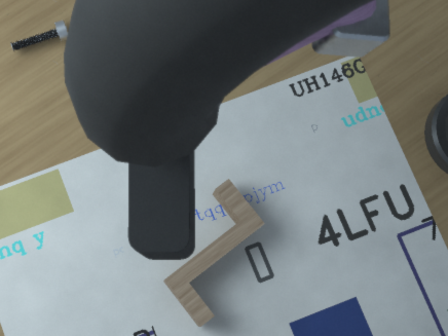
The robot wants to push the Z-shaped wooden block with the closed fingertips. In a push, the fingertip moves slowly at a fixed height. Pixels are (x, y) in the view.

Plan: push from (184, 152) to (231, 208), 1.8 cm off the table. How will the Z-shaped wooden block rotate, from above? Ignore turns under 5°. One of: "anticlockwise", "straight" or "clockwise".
clockwise
